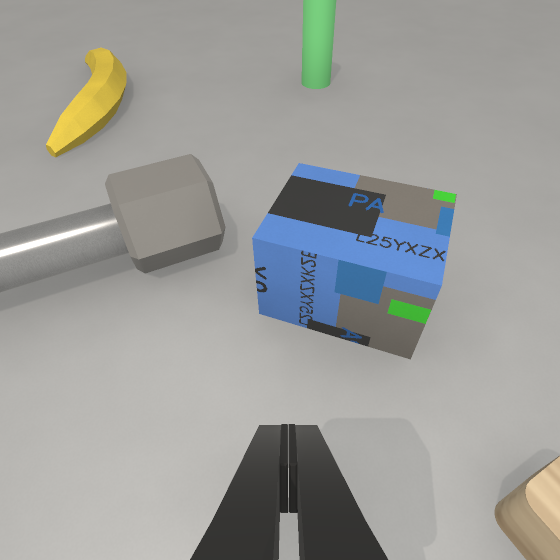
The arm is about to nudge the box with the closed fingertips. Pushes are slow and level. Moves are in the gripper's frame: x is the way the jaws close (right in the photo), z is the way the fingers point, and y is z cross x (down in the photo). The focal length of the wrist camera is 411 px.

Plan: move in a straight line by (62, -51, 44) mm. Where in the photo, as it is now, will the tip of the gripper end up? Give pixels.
(433, 282)

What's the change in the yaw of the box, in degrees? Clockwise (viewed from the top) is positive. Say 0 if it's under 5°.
-42
